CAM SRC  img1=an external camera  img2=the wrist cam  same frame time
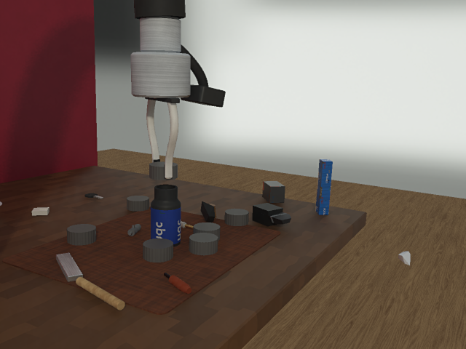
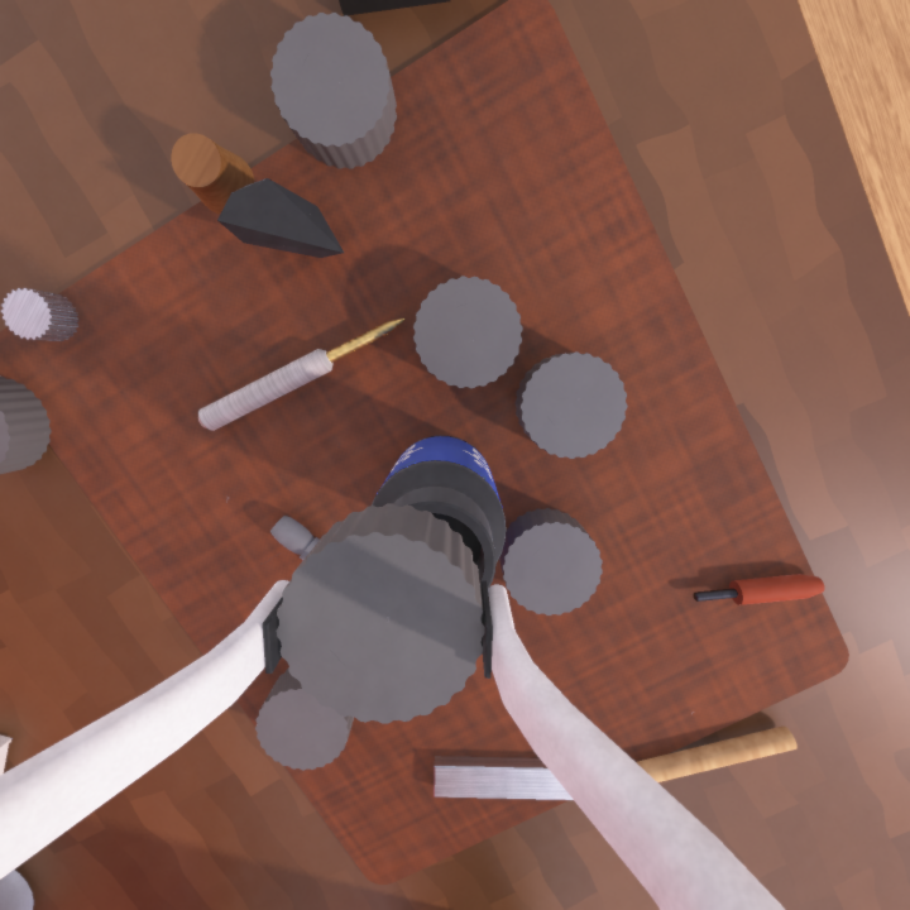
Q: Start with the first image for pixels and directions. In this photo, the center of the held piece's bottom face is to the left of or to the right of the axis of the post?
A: left
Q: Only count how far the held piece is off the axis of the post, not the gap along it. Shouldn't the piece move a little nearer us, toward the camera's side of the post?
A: Yes
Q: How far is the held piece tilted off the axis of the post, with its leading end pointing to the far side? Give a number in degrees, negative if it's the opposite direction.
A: 0
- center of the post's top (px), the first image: [166, 186]
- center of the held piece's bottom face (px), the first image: [163, 177]
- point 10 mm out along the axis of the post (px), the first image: [166, 180]
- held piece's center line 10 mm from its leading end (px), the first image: [163, 170]
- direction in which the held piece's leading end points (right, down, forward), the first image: [-0.04, 0.98, 0.21]
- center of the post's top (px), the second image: [432, 563]
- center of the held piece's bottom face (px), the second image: [393, 587]
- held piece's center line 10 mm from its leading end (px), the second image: [387, 609]
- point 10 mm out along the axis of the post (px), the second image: [430, 580]
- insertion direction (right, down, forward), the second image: [0.00, -0.18, 0.98]
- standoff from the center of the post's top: 12.6 mm
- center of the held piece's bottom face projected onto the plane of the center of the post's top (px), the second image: [399, 565]
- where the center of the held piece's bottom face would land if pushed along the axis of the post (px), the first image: [163, 185]
